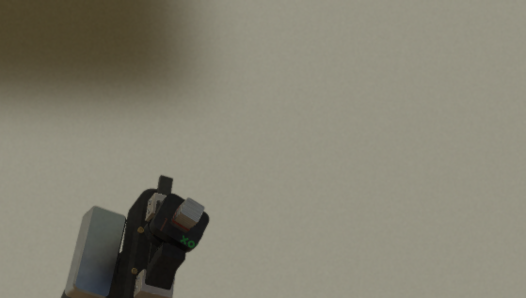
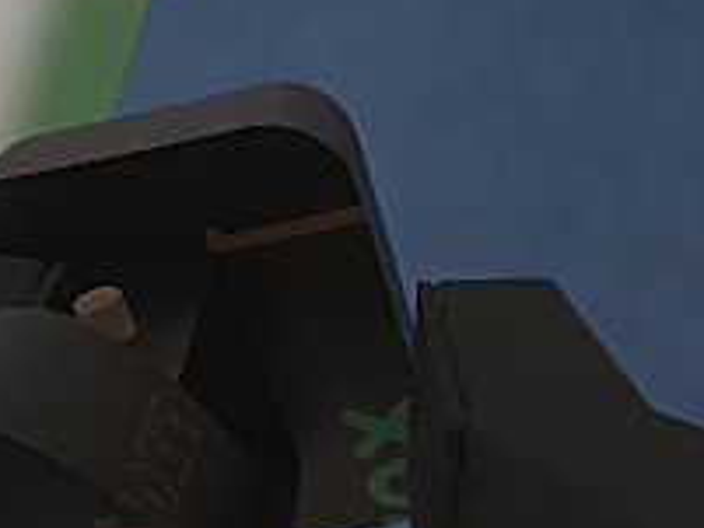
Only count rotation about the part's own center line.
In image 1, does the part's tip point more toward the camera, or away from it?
toward

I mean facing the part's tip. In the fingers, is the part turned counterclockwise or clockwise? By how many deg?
clockwise, 17°

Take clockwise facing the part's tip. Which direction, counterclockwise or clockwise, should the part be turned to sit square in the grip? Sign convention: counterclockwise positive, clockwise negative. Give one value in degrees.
17
